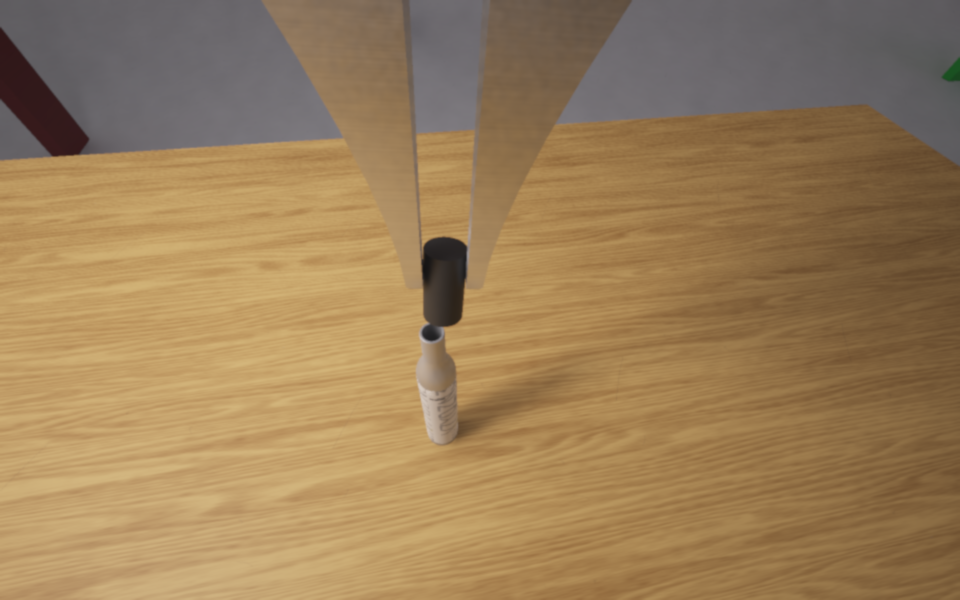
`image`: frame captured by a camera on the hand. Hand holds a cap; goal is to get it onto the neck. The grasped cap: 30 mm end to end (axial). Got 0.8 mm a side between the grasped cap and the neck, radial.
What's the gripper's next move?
Swing the cap's upper end 5° left and 13° toward the camera, pivoting on its bottom. Shift the cap 5 mm left and 4 mm away from the camera. Then push it straight on.
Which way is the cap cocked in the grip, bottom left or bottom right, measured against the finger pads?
Left
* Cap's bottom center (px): [442, 314]
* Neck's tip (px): [432, 332]
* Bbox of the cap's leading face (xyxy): [423, 301, 462, 327]
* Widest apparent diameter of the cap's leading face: 39 px
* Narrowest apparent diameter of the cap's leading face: 26 px
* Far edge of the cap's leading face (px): [441, 301]
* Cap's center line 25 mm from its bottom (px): [445, 260]
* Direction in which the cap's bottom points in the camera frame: [-0.09, 0.77, 0.63]
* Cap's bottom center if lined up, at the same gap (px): [429, 307]
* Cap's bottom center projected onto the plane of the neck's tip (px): [444, 338]
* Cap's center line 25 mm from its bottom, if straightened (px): [440, 271]
